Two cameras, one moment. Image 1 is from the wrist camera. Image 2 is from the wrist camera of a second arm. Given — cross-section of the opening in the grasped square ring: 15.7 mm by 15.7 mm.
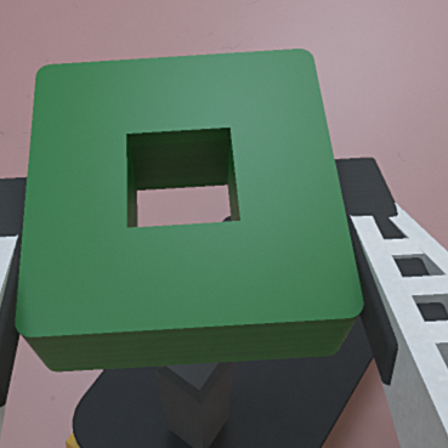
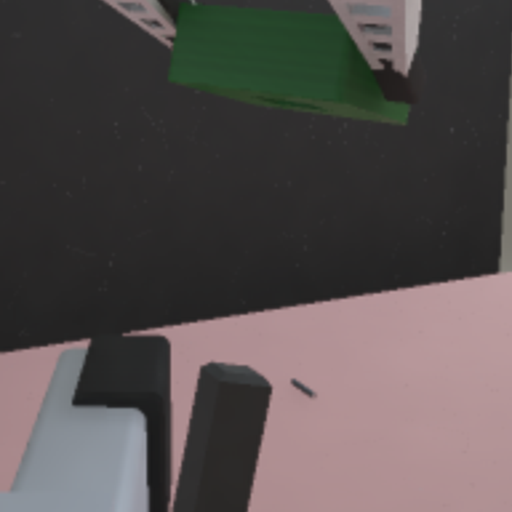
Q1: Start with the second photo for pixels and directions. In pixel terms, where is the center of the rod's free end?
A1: [237, 368]

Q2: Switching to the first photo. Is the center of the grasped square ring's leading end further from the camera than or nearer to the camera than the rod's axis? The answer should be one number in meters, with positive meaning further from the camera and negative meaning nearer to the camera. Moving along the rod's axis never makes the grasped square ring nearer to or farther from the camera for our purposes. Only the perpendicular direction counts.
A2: 0.0009

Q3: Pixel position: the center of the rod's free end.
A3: [194, 361]

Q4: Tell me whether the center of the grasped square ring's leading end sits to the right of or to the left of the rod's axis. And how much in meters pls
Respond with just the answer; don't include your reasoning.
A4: 0.0003 m left

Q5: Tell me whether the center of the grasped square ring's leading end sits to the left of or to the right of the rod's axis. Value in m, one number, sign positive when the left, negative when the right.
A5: 0.0003

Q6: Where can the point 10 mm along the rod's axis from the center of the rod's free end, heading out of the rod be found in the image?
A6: [193, 347]

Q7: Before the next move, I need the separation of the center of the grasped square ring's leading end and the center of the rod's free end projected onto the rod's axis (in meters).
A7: 0.0661

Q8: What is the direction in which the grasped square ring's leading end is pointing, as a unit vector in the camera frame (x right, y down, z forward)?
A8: [0.04, 0.53, 0.85]

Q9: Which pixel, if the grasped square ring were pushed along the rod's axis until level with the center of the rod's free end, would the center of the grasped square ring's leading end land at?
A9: [192, 357]

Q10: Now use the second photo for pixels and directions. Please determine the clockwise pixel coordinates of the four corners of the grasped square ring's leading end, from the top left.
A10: [164, 80], [340, 102], [408, 125], [253, 104]

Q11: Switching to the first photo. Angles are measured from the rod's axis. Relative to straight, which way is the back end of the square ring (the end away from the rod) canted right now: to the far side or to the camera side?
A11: Camera side

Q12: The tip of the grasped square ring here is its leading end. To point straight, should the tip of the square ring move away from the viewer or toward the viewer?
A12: toward

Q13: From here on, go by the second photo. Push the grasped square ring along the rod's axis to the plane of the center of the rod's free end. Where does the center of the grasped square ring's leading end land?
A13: [238, 368]

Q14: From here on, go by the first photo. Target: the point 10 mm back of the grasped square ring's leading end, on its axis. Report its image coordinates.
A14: [182, 200]

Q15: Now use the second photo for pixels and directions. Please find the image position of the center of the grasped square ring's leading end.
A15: [291, 103]

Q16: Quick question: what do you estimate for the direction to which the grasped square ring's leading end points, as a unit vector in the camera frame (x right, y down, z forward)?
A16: [-0.16, 0.98, 0.13]

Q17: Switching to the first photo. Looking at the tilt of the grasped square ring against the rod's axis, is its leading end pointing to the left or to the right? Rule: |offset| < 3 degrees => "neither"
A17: neither

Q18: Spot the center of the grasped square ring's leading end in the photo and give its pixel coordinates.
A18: [184, 228]

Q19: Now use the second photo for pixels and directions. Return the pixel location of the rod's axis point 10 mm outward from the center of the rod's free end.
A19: [245, 329]

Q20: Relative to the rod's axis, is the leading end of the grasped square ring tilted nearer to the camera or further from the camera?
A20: Further

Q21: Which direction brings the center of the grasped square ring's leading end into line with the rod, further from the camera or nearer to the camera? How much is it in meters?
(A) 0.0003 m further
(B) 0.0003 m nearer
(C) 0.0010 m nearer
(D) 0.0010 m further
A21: C

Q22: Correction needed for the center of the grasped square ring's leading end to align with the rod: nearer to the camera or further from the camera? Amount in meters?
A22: 0.0010 m nearer
